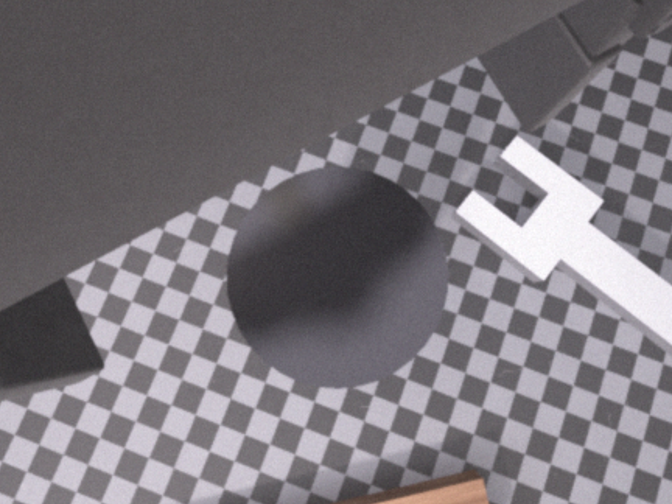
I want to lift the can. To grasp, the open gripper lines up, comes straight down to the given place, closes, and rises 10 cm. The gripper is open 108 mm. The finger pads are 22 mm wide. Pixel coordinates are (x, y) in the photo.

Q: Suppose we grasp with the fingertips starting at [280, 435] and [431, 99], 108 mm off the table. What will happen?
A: It's held firmly, and lifts cleanly.
